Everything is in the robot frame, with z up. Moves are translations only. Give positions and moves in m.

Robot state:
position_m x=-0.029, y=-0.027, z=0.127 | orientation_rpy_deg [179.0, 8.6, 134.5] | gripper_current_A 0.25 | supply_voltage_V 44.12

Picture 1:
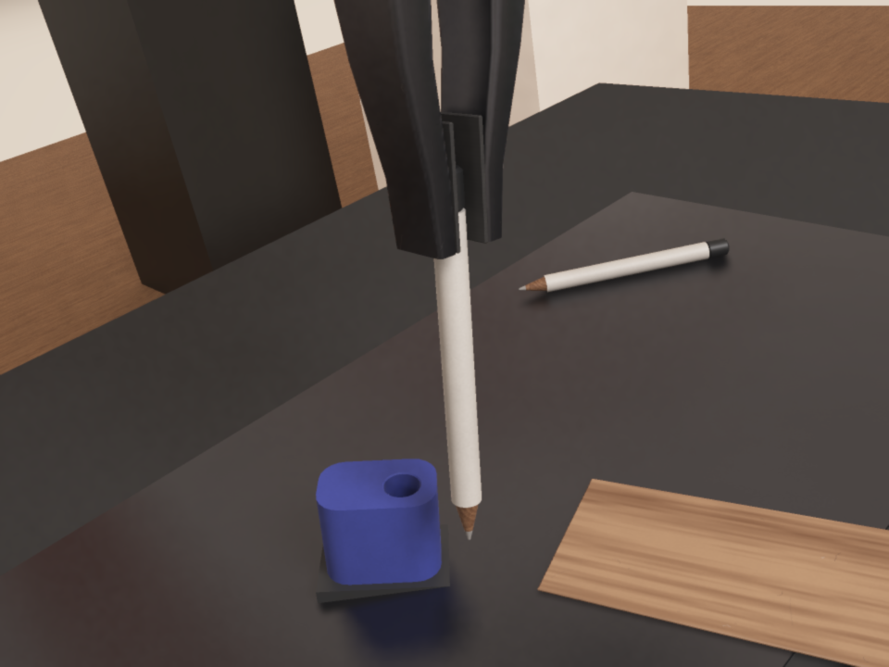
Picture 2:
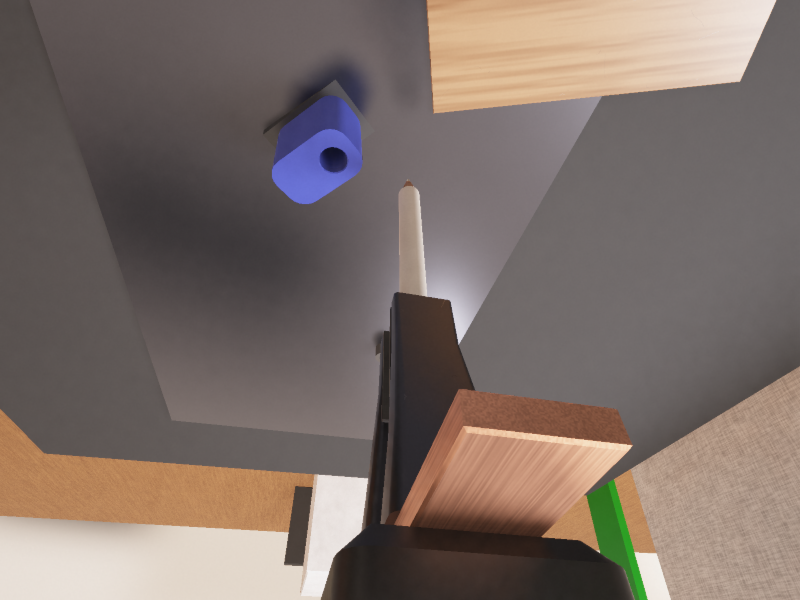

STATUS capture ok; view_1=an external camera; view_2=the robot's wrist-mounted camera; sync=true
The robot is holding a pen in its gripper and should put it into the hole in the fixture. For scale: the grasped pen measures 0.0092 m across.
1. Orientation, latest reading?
[179.0, 8.6, 134.5]
